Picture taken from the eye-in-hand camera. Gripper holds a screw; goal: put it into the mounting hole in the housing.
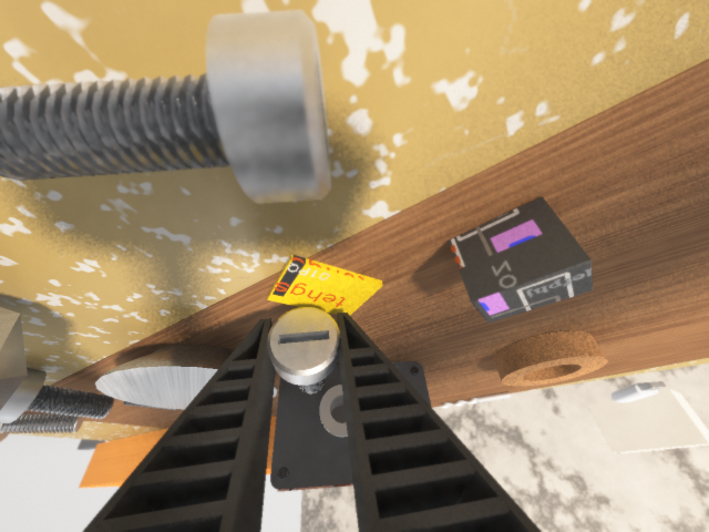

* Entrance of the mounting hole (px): x=342, y=408
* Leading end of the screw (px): x=311, y=380
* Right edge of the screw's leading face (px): x=324, y=380
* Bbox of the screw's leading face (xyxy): [298, 366, 324, 394]
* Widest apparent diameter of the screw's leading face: 28 px
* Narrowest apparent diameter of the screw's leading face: 26 px
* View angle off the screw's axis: 16°
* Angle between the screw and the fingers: 71°
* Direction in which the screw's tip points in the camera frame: [-0.07, 0.62, 0.78]
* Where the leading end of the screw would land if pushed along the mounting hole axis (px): x=313, y=393
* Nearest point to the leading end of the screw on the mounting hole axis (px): x=344, y=397
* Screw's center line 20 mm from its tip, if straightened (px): x=308, y=364
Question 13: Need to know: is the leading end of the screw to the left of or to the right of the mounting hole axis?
Left
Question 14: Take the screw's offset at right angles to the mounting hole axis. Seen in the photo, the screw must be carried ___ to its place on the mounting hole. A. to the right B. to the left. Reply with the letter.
A
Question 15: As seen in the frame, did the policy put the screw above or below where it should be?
Above
